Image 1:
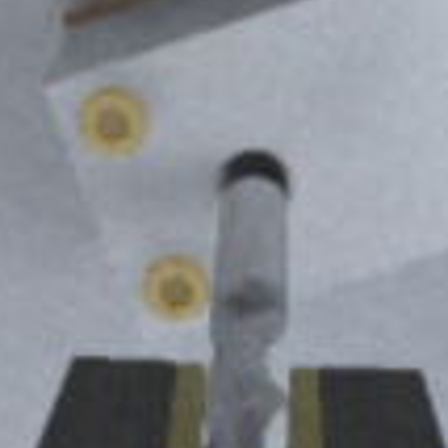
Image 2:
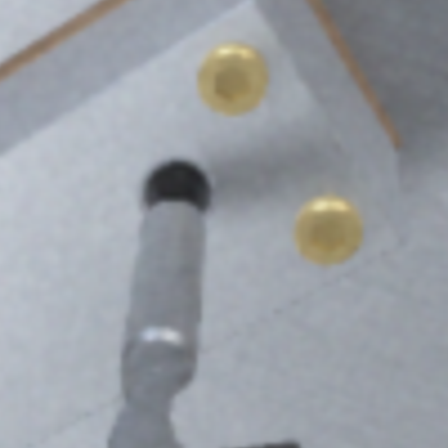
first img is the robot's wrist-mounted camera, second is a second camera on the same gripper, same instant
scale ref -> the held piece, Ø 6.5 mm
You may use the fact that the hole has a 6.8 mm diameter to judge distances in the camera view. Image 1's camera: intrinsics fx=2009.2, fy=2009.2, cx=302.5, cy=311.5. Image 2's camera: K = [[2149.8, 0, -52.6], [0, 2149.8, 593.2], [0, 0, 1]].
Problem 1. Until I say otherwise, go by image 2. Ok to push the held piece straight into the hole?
Yes. It's lined up and straight, so slide it straight in.
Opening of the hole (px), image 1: [254, 184]
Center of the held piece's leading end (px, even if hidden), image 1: [253, 208]
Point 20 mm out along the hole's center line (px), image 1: [252, 247]
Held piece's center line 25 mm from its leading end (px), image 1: [250, 298]
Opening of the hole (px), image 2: [177, 195]
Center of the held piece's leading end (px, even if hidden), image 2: [173, 229]
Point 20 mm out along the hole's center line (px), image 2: [167, 279]
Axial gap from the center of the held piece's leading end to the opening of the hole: 8.3 mm
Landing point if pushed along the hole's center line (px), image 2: [177, 196]
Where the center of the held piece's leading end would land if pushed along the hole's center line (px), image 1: [254, 183]
